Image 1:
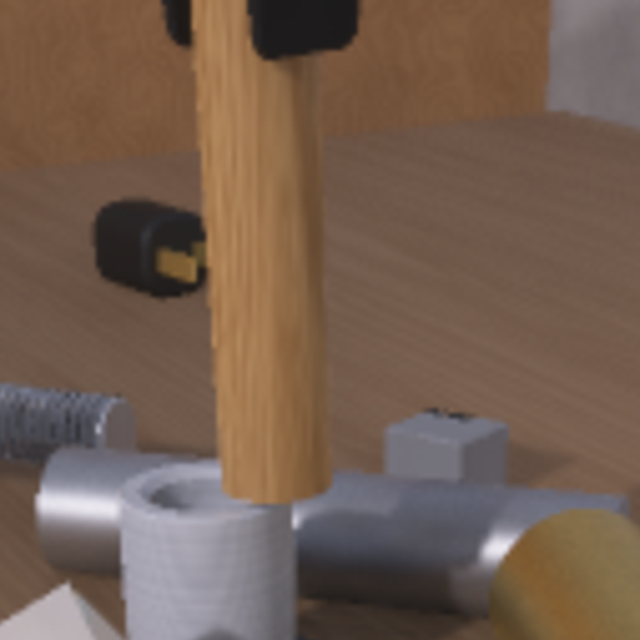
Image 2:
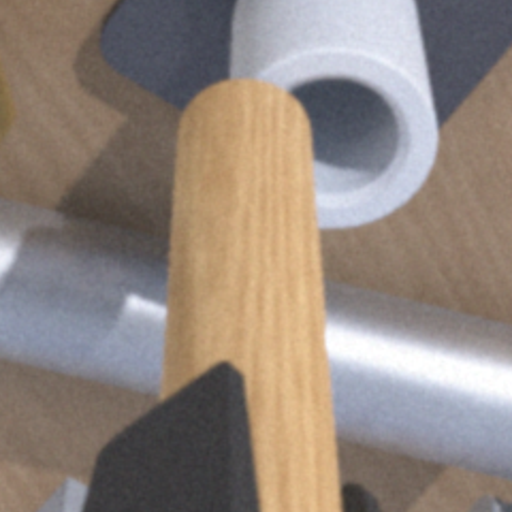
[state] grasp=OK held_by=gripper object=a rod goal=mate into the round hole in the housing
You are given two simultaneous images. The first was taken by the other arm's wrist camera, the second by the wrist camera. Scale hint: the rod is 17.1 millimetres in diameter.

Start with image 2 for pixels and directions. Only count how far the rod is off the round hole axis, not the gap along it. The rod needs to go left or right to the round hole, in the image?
Right
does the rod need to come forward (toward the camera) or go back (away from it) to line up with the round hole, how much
back, 2 mm
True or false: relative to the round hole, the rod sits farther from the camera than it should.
False
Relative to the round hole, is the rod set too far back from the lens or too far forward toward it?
Too far forward toward the lens, 2 mm.
